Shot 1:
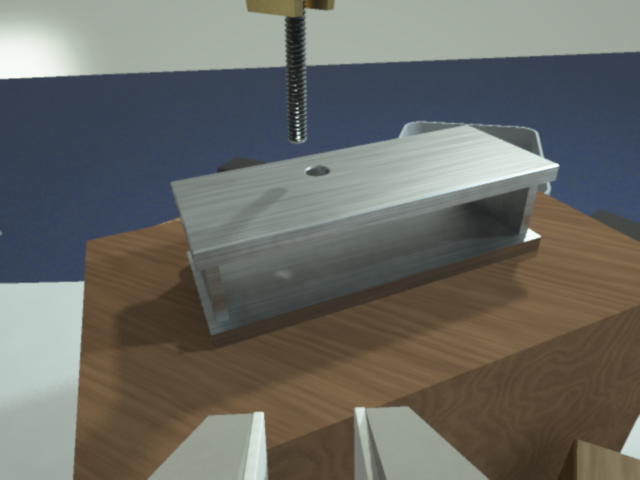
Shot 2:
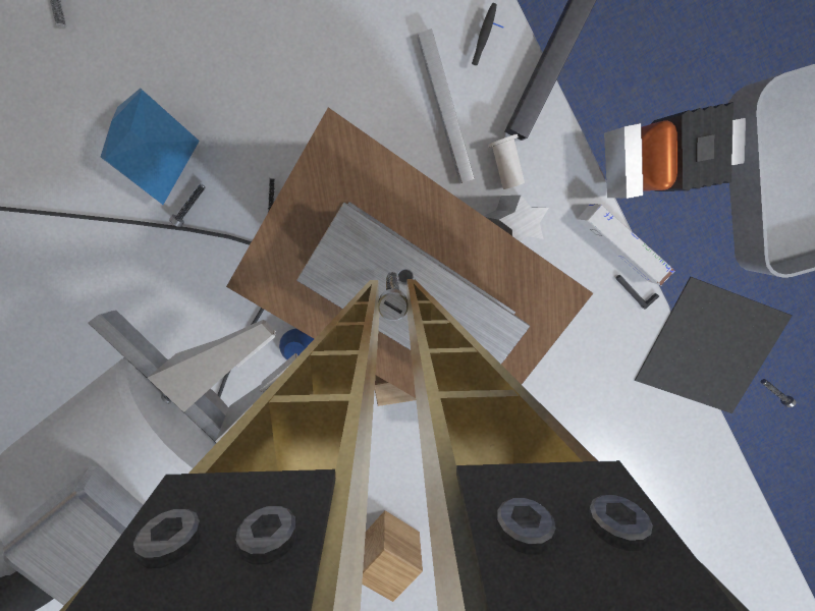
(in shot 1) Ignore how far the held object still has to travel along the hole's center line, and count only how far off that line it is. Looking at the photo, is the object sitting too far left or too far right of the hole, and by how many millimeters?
Too far left, 4.8 mm
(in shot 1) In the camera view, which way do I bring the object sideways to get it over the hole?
To the right
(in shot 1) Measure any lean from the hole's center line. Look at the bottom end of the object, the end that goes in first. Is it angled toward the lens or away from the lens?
away
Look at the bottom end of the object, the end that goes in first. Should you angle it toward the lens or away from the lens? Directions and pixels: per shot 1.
toward
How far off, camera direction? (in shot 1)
3.2 mm too close to the camera.
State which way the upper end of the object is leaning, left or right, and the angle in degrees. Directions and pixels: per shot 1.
Right, 3 degrees
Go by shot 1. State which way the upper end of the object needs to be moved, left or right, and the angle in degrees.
Left, 3 degrees
